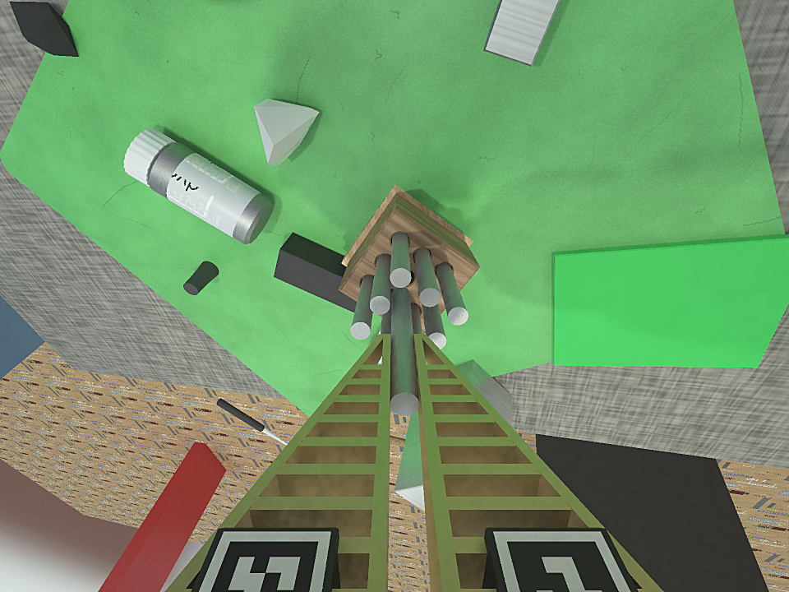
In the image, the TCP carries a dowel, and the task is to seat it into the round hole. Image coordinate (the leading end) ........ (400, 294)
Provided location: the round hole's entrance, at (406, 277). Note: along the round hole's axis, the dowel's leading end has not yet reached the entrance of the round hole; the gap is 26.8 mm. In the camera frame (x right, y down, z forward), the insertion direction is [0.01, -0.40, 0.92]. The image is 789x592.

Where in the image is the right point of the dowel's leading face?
(409, 294)

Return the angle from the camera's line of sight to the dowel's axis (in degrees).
24°

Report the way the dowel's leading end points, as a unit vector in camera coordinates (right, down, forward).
[0.00, -0.41, 0.91]

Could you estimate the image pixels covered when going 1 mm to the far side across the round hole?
2.0

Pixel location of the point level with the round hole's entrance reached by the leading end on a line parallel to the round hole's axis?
(400, 271)

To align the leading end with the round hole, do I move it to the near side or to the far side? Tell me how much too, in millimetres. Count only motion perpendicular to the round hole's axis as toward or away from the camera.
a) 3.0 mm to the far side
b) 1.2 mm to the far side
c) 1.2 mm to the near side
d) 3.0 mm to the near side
a
